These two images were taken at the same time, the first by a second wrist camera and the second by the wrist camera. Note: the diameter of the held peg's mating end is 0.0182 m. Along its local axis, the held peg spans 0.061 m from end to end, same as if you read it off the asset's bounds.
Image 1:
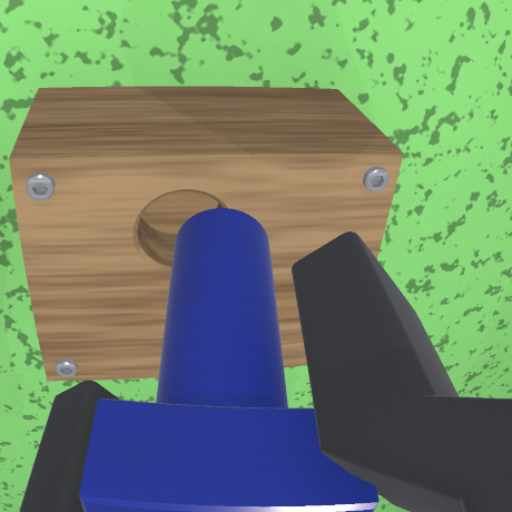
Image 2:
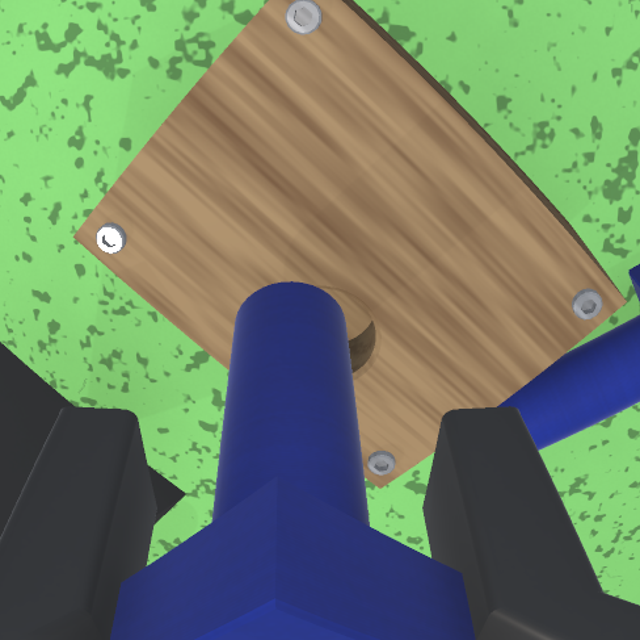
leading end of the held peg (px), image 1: [221, 248]
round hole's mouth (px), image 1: [184, 233]
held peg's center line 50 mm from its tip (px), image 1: [221, 482]
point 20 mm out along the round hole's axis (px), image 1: [197, 300]
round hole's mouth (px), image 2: [322, 338]
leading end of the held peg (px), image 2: [290, 328]
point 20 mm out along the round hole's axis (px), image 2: [310, 408]
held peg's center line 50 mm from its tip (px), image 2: [290, 605]
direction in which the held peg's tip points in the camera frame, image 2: [0.00, -0.48, 0.88]
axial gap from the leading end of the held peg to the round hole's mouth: 0.005 m
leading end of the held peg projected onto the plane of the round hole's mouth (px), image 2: [294, 313]
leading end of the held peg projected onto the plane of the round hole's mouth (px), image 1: [217, 233]
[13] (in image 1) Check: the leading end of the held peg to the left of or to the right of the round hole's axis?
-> right
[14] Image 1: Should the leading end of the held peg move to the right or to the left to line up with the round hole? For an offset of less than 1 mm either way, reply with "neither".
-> left
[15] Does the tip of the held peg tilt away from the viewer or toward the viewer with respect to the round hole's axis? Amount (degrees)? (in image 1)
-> away, 2 deg
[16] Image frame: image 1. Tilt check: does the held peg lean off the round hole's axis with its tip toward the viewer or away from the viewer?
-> away
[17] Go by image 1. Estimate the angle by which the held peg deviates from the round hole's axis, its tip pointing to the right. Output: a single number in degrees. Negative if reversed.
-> 9
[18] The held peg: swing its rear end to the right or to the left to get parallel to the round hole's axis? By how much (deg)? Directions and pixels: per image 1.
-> right, 9 deg
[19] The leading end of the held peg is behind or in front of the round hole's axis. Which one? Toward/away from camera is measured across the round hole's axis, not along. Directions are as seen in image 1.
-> behind
